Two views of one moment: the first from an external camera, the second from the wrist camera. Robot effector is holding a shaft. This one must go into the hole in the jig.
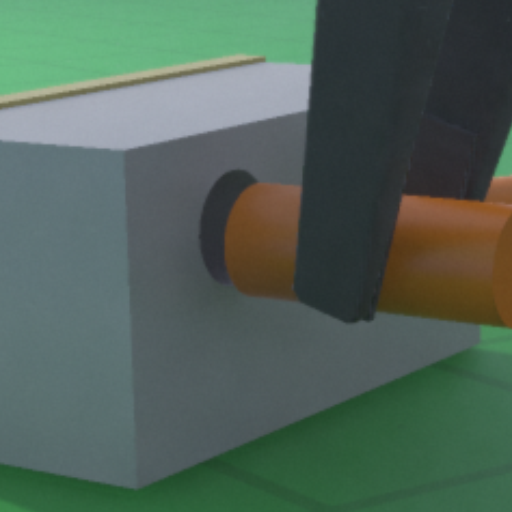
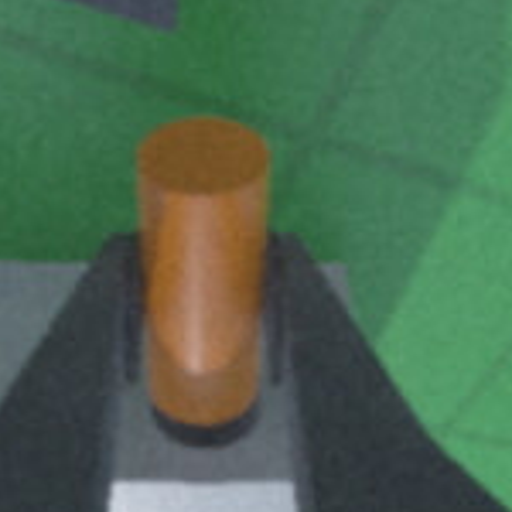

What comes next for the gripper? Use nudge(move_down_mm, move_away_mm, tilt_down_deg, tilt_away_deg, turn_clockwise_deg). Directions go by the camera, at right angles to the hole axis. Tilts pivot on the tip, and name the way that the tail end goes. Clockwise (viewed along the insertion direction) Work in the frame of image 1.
nudge(-1.2, -0.7, 0, 0, 0)
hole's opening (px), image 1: (234, 227)
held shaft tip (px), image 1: (258, 240)
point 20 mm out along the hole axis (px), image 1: (369, 241)
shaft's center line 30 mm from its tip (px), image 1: (467, 261)
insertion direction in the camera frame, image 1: [-0.83, -0.08, 0.55]
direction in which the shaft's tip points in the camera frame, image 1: [-0.83, -0.08, 0.55]
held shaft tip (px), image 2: (203, 382)
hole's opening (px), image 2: (205, 405)
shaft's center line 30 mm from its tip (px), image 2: (203, 207)
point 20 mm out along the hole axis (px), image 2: (206, 300)
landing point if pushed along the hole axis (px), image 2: (203, 398)
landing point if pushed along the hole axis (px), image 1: (236, 237)

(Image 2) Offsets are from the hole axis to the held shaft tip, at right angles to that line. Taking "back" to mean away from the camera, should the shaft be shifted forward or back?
forward

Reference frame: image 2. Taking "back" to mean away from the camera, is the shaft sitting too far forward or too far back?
too far back
